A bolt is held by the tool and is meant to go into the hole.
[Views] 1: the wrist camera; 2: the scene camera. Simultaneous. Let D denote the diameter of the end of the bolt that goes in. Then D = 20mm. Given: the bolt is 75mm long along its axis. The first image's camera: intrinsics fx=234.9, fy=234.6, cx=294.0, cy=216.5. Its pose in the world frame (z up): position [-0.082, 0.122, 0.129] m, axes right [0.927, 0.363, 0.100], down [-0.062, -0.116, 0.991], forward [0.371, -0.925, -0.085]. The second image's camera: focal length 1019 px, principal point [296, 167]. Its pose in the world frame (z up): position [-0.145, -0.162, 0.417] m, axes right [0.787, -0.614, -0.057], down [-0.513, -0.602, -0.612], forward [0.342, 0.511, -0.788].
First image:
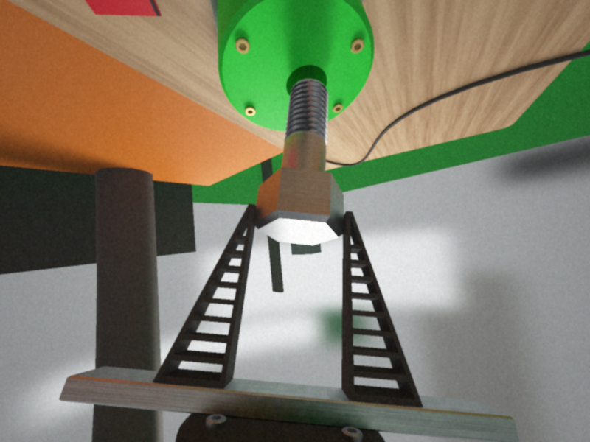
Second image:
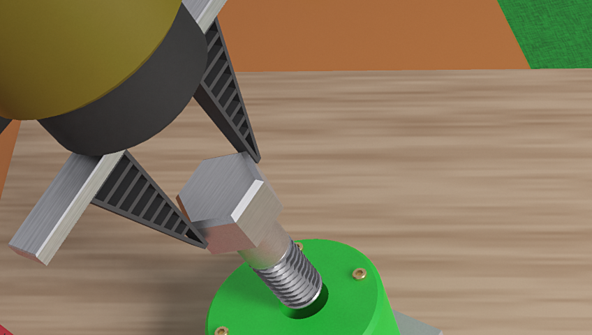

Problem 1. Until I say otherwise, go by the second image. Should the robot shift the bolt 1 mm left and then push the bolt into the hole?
Not yet. Tilt the bolt's tail end 10.3 deg right and 6.2 deg to the far side, pivoting on its tip. Then make that move, and slide it straight in.
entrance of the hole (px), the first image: [306, 84]
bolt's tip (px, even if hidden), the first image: [309, 94]
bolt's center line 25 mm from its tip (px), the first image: [306, 132]
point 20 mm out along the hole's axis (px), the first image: [312, 114]
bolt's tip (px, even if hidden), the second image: [301, 288]
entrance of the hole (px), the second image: [303, 298]
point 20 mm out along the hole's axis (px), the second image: [289, 267]
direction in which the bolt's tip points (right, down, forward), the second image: [0.41, 0.57, 0.72]
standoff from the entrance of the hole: 6 mm
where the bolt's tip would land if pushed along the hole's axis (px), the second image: [305, 298]
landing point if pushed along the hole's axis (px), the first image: [307, 86]
